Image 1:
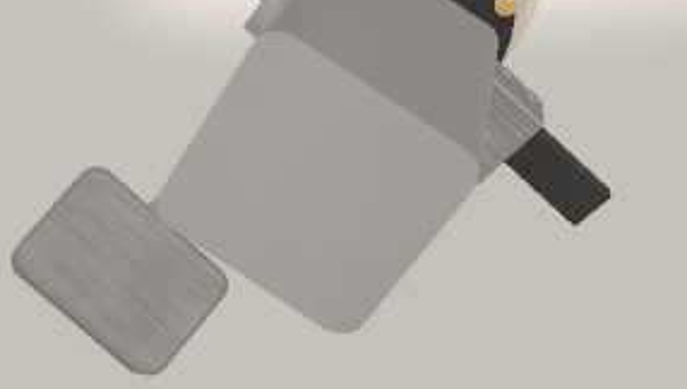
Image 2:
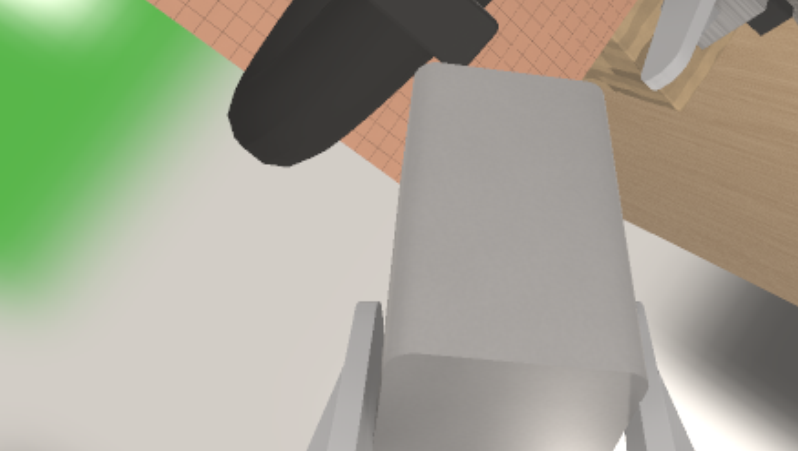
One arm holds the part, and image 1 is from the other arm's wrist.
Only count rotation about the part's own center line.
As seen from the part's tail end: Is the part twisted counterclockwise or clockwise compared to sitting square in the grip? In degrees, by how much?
clockwise, 9 deg
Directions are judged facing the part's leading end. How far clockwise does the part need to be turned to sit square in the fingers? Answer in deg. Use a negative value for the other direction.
9
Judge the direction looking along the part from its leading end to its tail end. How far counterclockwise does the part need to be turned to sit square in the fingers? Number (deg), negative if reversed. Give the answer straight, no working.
-9
